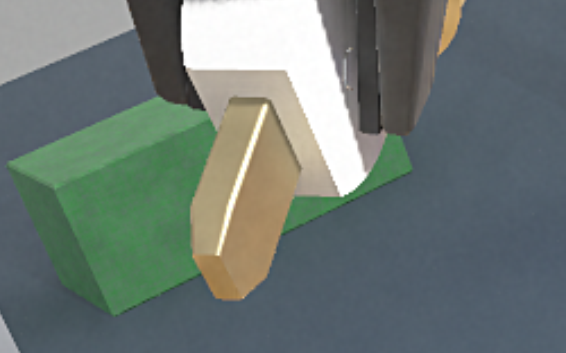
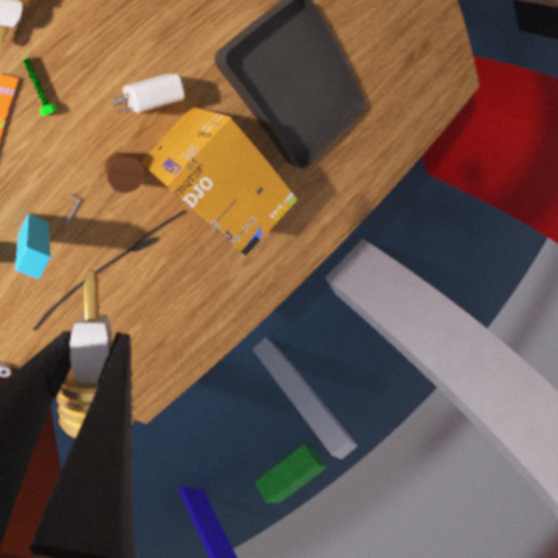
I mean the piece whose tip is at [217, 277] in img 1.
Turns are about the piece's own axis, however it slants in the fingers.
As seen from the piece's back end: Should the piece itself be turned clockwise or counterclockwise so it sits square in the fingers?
Counterclockwise
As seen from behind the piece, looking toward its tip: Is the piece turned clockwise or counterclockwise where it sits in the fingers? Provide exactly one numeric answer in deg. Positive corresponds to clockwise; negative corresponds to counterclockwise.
10
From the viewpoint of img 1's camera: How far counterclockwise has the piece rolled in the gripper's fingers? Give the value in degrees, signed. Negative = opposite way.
10
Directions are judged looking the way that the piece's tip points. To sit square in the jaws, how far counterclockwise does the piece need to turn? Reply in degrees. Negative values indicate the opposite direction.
10
